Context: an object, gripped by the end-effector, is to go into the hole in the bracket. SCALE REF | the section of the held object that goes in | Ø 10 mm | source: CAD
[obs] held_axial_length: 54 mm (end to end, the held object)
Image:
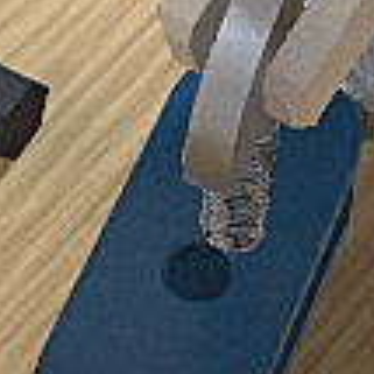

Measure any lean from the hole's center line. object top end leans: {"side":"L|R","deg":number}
{"side":"R","deg":2}

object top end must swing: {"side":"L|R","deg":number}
{"side":"L","deg":2}

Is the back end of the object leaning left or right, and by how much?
Right, 2°

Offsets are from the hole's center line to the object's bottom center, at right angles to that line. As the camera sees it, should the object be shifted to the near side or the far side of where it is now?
the near side

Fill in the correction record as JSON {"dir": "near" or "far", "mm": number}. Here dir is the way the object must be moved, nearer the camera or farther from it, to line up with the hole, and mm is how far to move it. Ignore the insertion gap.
{"dir": "near", "mm": 1.3}

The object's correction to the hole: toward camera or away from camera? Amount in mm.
Toward camera, 1.3 mm.

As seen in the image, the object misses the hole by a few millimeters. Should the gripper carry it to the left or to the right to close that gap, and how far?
To the left, 5.2 mm
